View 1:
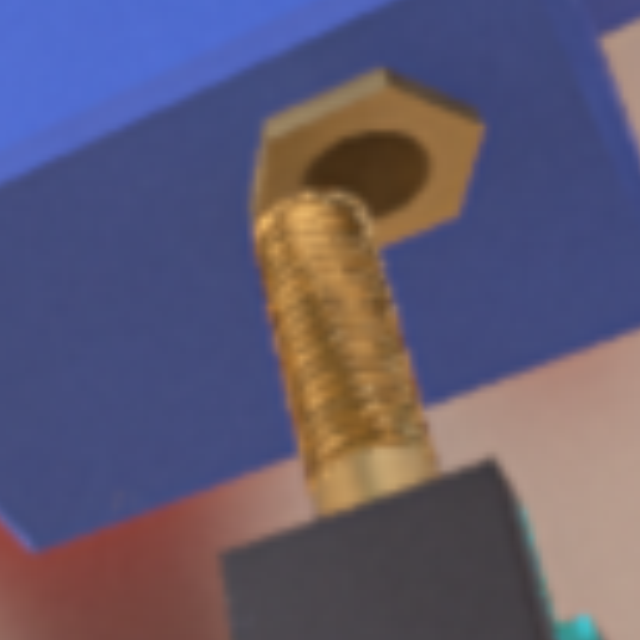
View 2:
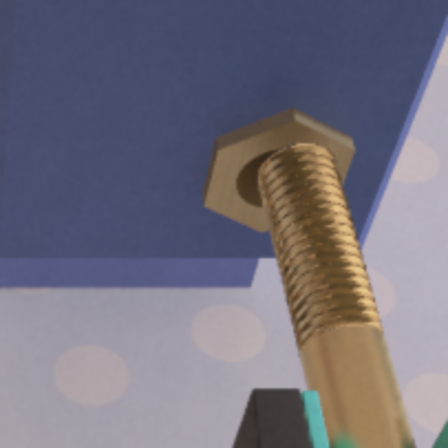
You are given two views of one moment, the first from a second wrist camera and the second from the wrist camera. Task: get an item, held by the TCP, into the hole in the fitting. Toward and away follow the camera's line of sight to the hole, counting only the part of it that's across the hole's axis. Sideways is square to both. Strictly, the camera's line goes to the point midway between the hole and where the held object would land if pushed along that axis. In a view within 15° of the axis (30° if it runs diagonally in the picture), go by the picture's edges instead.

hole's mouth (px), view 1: (365,178)
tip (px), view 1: (310,230)
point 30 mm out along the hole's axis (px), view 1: (434,451)
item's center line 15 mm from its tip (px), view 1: (342,357)
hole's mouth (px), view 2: (277,179)
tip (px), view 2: (295,168)
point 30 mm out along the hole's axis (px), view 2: (317,357)
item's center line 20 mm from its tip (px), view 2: (327,289)
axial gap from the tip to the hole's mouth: 3.6 mm
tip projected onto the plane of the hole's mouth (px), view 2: (291,148)
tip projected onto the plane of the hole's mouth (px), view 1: (303,200)

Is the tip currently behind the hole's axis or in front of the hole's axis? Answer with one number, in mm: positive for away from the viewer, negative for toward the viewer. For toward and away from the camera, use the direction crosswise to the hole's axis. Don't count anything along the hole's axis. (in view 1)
+0.5

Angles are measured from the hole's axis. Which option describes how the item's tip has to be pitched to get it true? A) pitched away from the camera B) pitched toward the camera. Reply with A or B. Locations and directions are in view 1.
B

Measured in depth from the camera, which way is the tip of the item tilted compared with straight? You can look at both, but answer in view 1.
Away from the camera

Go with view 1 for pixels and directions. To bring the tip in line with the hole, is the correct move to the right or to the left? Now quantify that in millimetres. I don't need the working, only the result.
5.4 mm right

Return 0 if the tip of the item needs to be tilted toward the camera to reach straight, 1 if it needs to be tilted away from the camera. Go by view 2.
1

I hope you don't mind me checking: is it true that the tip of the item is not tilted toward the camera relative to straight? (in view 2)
No

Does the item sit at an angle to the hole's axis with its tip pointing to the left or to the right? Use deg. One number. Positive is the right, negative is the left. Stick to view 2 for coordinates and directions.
-1
